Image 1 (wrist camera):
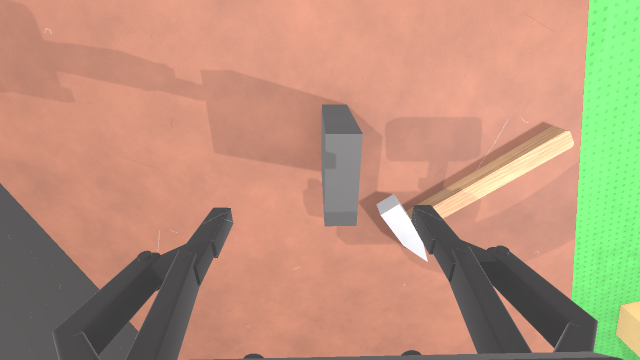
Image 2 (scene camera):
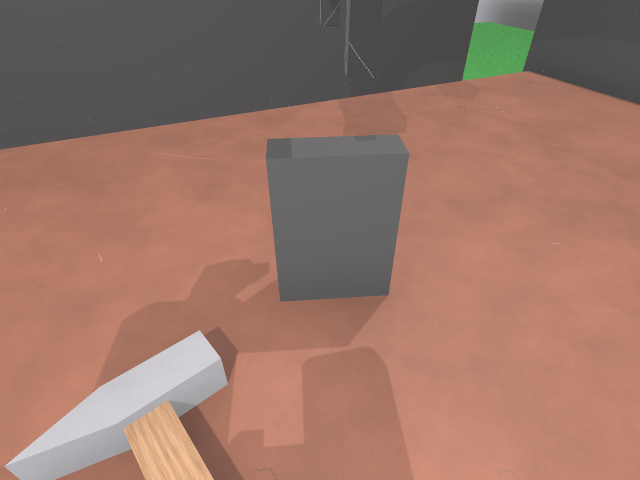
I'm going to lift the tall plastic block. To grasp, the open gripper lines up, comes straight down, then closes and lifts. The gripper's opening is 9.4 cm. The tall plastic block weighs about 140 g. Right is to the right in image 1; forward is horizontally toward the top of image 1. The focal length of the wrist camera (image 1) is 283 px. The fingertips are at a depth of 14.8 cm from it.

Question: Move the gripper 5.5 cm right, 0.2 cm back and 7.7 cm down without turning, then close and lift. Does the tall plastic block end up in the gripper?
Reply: No.
